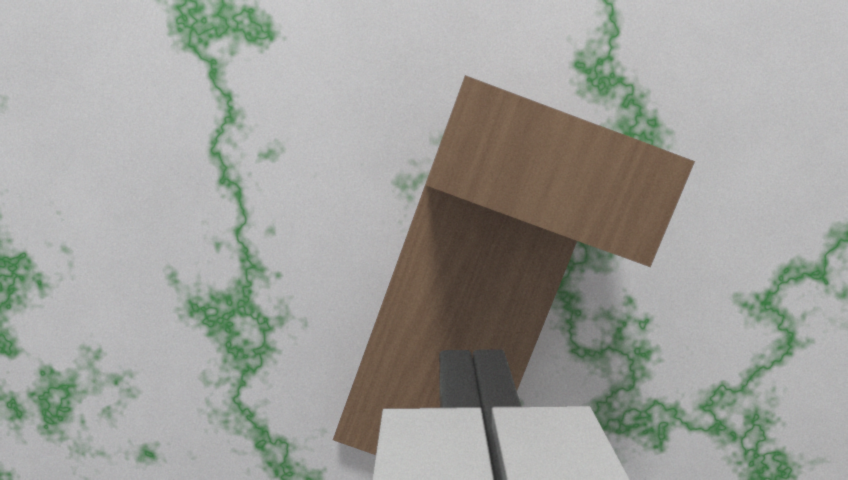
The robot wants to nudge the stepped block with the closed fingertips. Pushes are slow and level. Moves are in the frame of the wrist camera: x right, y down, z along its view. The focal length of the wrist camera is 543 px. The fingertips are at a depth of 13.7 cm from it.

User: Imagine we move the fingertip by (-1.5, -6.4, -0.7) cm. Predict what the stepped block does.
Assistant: It slides, and turns clockwise by about 20° (seen from above).

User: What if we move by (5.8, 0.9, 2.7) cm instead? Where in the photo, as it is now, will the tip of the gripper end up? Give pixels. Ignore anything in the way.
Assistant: (656, 388)

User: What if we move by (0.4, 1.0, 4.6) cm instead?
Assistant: (471, 377)

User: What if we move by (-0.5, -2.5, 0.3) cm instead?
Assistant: (452, 281)

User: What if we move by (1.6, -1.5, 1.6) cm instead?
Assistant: (522, 315)

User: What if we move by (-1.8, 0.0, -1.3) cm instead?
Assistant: (397, 398)

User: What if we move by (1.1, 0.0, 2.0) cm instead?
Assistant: (501, 364)

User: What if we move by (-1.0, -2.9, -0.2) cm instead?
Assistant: (430, 268)

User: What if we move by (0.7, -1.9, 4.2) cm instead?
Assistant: (481, 292)
